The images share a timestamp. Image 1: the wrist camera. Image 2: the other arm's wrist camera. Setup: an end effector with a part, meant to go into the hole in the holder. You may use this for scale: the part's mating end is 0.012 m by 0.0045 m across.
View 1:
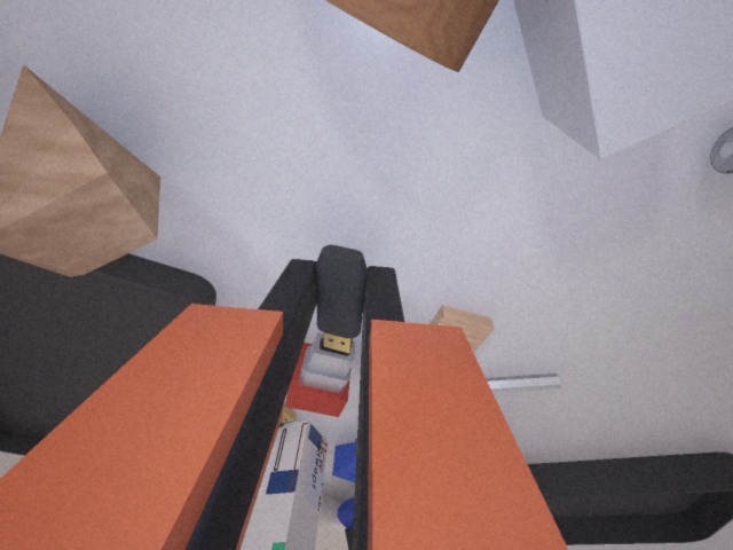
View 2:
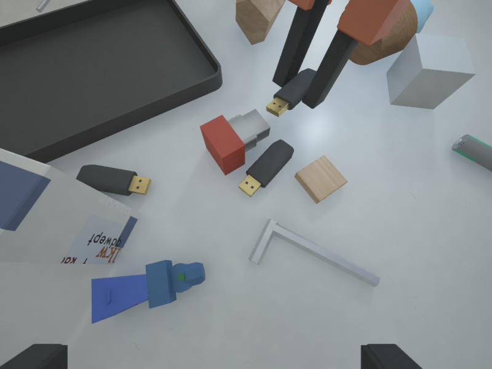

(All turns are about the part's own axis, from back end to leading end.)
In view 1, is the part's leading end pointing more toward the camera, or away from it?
Away
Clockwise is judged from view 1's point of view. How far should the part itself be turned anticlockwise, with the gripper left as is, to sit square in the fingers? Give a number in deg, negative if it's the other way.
12
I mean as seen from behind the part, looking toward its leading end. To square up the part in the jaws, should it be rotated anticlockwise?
Yes
